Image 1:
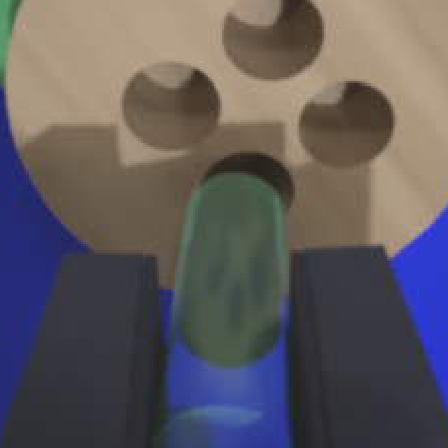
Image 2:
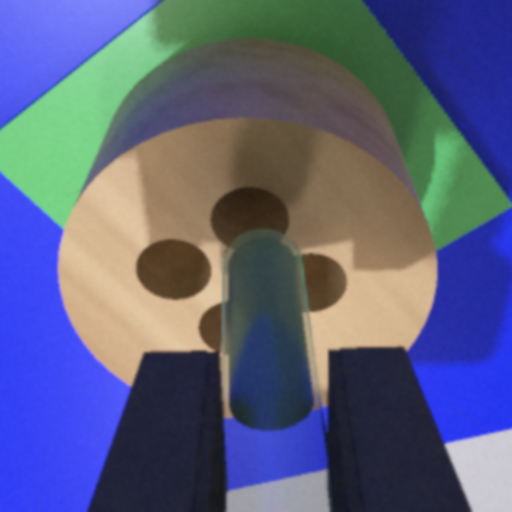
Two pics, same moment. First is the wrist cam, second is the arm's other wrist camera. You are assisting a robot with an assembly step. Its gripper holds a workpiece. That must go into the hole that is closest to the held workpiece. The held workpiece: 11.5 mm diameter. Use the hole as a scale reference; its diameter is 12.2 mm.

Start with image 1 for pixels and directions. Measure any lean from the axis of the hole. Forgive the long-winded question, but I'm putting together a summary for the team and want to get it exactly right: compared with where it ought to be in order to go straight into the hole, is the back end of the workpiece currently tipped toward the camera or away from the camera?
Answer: Toward
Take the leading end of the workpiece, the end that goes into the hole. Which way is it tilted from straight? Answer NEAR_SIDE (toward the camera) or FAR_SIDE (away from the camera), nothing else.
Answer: FAR_SIDE
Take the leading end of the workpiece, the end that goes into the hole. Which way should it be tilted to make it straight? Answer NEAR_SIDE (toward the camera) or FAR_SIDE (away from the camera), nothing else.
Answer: NEAR_SIDE
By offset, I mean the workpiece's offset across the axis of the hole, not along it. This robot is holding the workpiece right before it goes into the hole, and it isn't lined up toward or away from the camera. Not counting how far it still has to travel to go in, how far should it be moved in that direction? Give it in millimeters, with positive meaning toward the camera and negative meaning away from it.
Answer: -1.6 mm
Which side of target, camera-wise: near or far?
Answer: Near.
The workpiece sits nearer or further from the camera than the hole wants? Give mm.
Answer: Nearer, 1.6 mm.
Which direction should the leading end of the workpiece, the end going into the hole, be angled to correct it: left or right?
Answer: left
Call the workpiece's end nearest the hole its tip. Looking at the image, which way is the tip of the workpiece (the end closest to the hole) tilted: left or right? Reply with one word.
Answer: right
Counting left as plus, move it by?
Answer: -1.7 mm
